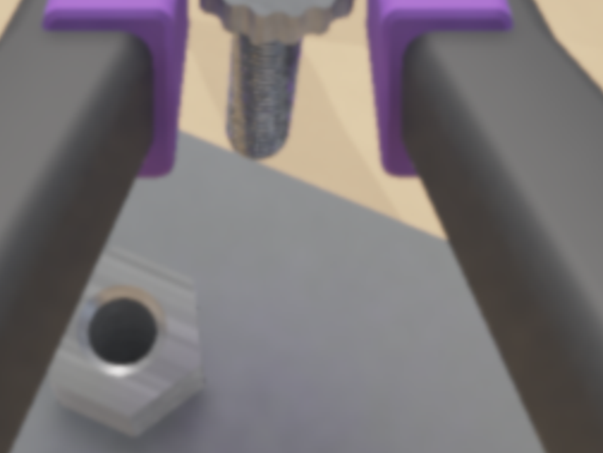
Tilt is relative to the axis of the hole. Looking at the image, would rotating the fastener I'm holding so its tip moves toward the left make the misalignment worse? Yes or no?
Yes

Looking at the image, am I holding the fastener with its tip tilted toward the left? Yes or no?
Yes

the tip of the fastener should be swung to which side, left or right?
right

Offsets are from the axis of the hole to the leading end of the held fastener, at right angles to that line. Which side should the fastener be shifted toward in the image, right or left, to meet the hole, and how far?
Left, 15.7 mm

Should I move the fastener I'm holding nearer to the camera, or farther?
I should move it nearer.

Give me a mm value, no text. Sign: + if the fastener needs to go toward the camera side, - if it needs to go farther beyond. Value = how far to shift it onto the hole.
7.0
